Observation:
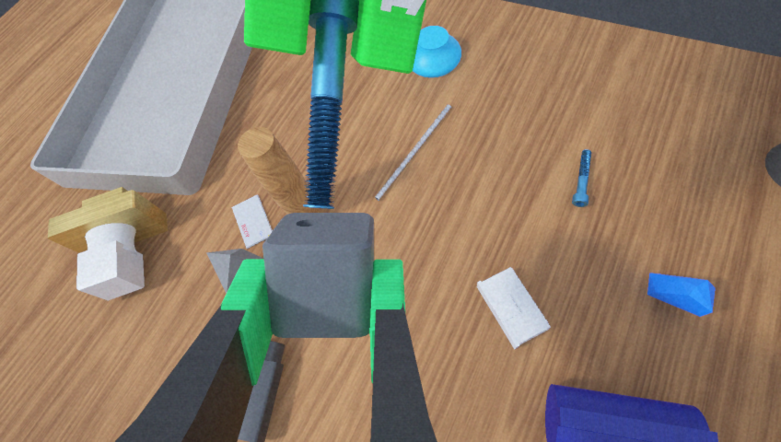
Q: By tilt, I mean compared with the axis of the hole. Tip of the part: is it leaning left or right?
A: Left.
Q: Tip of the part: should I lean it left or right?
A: Right.
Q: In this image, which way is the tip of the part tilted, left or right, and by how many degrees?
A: Left, 8 degrees
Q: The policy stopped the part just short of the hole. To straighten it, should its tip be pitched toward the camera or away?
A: Its tip should be pitched away from the camera.
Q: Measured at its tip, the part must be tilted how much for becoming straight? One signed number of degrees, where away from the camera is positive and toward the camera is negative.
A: +16°
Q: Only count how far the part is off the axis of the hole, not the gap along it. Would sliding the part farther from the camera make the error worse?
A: No
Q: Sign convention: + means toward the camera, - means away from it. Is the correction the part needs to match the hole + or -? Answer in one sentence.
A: The correction is -.
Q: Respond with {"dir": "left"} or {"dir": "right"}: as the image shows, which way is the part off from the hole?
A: {"dir": "right"}
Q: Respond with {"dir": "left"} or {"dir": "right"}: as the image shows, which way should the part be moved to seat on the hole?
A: {"dir": "left"}
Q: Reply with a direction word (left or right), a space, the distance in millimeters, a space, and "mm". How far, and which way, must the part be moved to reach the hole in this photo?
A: left 3 mm
